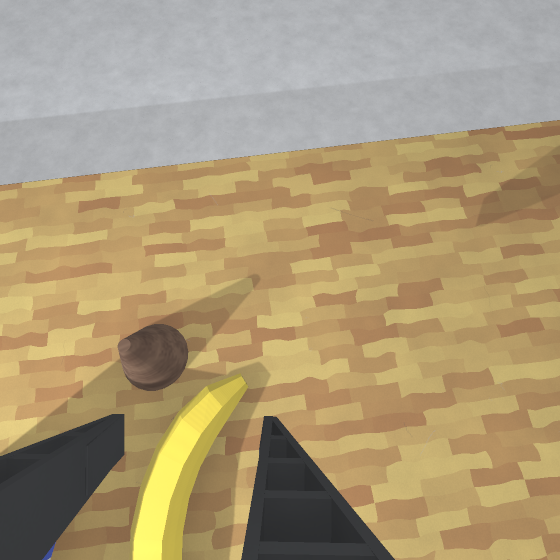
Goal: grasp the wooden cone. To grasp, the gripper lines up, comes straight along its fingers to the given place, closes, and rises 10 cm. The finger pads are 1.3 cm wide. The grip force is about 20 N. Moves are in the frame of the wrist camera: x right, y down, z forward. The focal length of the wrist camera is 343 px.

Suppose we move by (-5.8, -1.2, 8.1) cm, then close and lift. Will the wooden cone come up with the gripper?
Yes.
